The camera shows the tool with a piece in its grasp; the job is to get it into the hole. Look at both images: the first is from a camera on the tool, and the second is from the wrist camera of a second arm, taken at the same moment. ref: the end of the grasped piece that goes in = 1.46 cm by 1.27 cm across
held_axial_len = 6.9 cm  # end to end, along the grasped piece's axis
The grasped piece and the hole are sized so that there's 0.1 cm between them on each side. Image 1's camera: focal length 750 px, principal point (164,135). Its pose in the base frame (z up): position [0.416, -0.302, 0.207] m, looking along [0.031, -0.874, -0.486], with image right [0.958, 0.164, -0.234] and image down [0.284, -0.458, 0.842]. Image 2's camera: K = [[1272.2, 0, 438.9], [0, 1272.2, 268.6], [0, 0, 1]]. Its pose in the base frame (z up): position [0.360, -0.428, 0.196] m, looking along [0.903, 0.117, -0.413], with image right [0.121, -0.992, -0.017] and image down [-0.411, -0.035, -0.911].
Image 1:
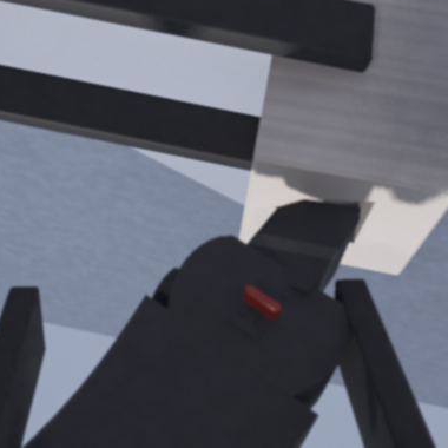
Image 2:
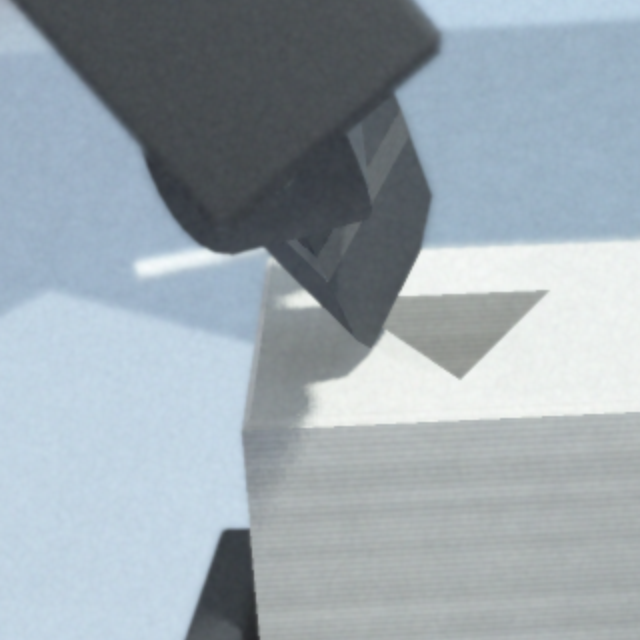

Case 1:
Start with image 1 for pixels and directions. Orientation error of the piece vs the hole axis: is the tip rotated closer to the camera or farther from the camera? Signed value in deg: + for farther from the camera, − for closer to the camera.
19
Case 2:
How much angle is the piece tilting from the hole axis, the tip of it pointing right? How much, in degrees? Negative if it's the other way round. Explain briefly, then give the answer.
Tip at (335,217)
30 mm back along its center line: (237,349)
If it were straight, that would be at (314,407)
The difference has a component of 81.4 px left
At about 7.28 px/mm, that's 81.4 / 7.28 = 11.2 mm
Its rear end leans asin(11.2 / 30) = 22° that way, so its tip points right
Answer: 22
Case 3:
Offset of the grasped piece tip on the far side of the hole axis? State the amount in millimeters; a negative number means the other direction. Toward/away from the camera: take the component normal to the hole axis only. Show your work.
Image 1: tip at (335,217), hole at (333,218)
Image 2: tip at (365,292), hole at (450,320)
Let g be the gap along the axis, d the offset away from image 1's camera, and s the offset to the right in image 1
s ≈ 0.4 mm
In image 1 it looks -0.2 mm out along the axis: 0.9 g + 0.43 d = -0.2
In image 2 it looks -6.8 mm across the axis (right is positive): 0.98 d - 0.19 s = -6.8
Solving: g = 3.1 mm, d = -6.9 mm
Answer: -6.9
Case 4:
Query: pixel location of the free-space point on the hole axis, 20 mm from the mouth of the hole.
(320,331)
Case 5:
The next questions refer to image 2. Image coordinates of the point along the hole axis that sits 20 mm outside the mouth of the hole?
(446,80)
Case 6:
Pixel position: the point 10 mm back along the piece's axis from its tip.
(326,208)
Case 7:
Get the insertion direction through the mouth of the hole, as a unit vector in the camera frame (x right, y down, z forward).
[0.02, 0.92, 0.39]
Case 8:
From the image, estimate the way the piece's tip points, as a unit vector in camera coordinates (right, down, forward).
[0.24, 0.64, 0.73]
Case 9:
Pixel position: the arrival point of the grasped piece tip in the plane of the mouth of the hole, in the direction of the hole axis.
(366,326)
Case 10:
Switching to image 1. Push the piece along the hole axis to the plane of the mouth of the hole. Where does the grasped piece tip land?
(337,200)
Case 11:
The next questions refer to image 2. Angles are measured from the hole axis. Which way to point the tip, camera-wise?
Toward the camera.
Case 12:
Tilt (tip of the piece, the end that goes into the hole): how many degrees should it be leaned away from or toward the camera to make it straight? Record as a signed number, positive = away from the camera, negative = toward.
-25°
